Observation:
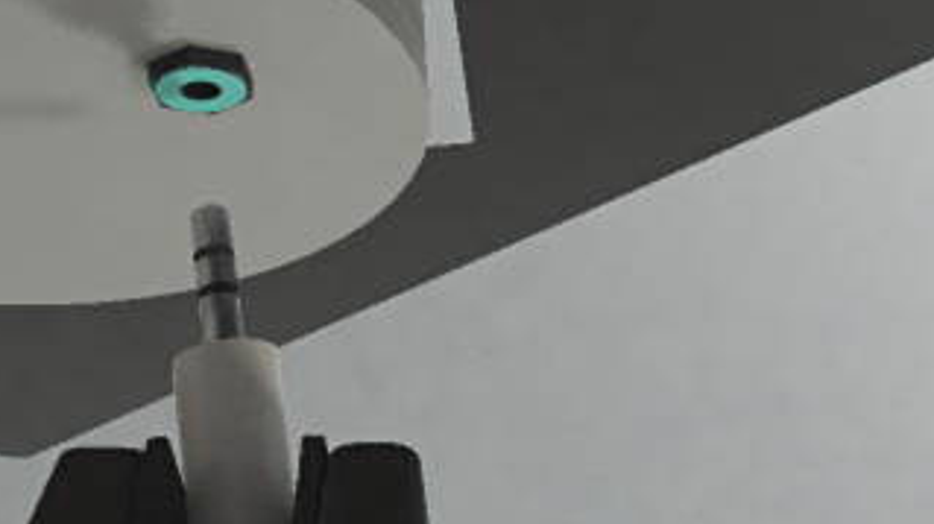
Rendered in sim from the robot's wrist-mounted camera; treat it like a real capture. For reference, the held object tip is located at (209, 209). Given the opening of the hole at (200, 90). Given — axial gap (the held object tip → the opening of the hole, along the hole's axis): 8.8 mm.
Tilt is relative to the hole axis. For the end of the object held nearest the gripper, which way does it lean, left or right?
right
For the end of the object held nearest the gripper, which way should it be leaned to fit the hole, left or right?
left
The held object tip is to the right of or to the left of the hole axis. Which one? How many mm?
Right, 0.9 mm
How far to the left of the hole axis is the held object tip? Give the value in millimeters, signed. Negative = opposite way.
-0.9
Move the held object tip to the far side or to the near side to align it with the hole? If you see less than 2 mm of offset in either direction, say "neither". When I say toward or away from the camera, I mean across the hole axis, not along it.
Near side
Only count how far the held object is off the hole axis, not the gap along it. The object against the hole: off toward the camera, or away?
away
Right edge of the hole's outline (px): (222, 90)
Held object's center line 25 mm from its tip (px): (238, 485)
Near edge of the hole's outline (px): (200, 80)
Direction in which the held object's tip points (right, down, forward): [-0.16, -0.87, 0.47]
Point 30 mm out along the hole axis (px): (194, 422)
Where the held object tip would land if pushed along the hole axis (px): (210, 121)
